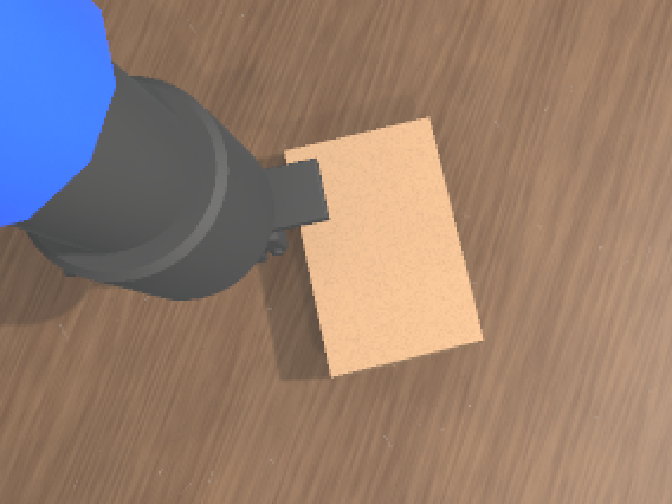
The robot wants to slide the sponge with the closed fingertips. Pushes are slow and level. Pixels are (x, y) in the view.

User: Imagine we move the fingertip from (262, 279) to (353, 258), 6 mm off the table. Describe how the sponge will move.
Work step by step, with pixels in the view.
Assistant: In the view, it goes mostly right.
The center of mass is at (385, 248).
The push's line passes through the center of mass.
Pushing right, through the center of mass, slides it with almost no turn.
Answer: It slides along with almost no turn.
